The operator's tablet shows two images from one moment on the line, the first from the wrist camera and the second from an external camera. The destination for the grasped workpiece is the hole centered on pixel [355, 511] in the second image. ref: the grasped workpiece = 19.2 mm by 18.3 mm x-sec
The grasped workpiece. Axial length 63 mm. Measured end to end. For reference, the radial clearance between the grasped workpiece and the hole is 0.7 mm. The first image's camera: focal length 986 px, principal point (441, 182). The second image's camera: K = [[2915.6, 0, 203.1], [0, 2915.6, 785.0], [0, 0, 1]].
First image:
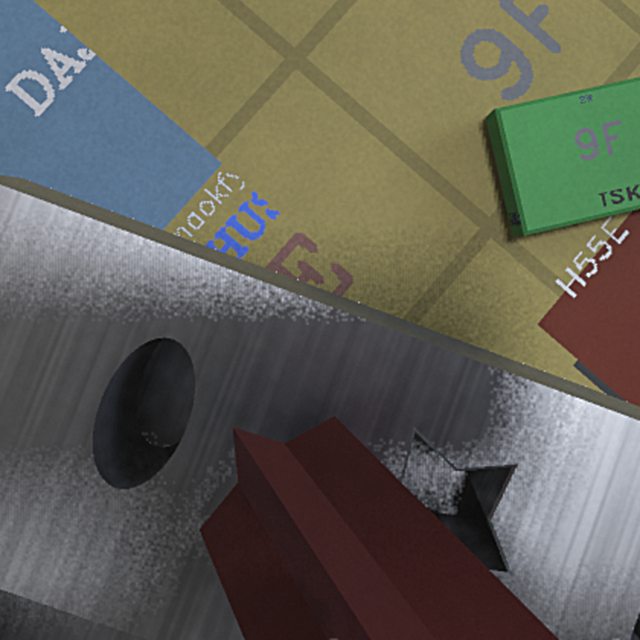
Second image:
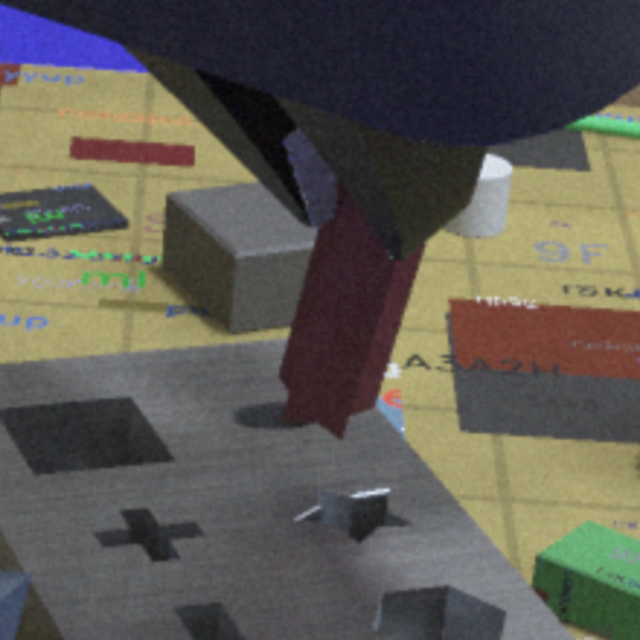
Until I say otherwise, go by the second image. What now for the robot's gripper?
Tilt the grasped workpiece's rear end 8° to the left and 18° further from the camera, pivoting on its tip. Roll it 21° clockwise, as seen from its rear end. Move the grasped workpiece 0.82 cm to the right and 1.85 cm nearer to the camera. Then slide it straight in.
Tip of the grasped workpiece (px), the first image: (284, 490)
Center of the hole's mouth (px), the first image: (439, 518)
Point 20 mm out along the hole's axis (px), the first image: (453, 572)
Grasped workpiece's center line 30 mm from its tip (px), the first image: (367, 614)
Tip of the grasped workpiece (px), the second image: (322, 402)
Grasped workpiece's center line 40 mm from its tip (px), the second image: (369, 242)
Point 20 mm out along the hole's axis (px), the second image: (365, 414)
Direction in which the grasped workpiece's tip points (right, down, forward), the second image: [-0.17, 0.60, 0.78]
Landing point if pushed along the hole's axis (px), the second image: (316, 461)
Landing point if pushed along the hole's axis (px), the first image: (291, 465)
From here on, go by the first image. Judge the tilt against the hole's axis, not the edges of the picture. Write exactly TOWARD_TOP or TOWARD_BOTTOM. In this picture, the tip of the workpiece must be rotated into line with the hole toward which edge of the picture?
TOWARD_BOTTOM
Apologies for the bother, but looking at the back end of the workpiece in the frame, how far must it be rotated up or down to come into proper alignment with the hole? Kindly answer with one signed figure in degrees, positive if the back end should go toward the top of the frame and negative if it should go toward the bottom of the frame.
+7°
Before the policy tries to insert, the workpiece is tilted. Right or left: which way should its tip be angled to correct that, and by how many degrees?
Right, 18 degrees
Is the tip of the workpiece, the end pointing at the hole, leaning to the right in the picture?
No
